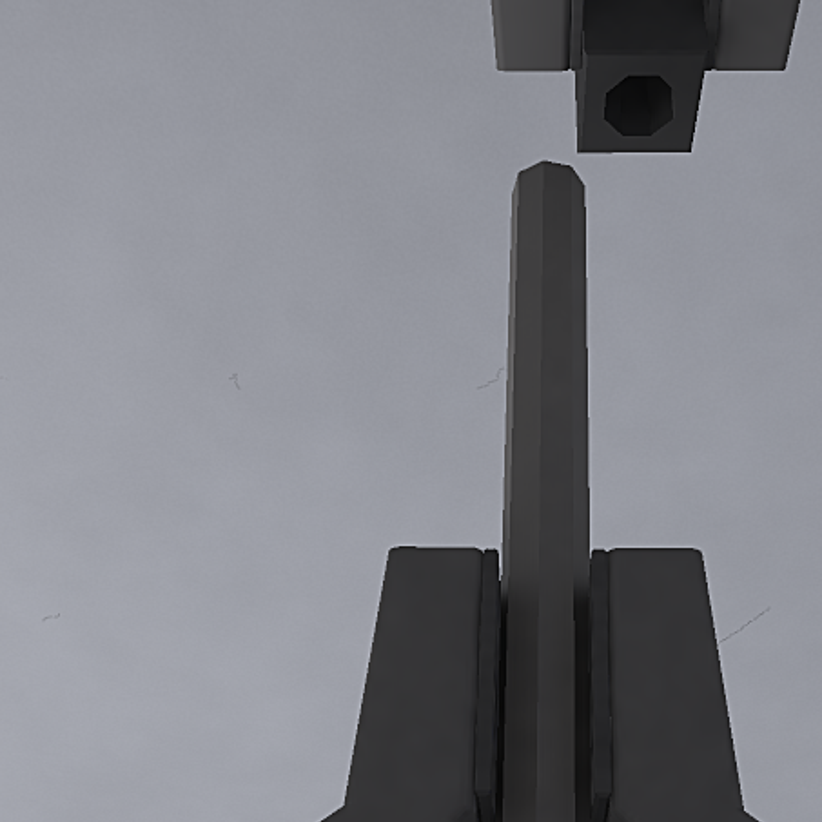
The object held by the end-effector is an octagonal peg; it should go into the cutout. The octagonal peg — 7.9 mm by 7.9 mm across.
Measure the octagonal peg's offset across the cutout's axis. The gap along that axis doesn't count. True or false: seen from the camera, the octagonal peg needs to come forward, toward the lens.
True

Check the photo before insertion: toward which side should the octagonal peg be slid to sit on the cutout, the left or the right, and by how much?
The right, 11.1 mm

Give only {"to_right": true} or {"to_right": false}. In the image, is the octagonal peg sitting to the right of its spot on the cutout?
{"to_right": false}

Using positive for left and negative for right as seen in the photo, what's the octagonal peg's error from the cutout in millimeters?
+11.1 mm
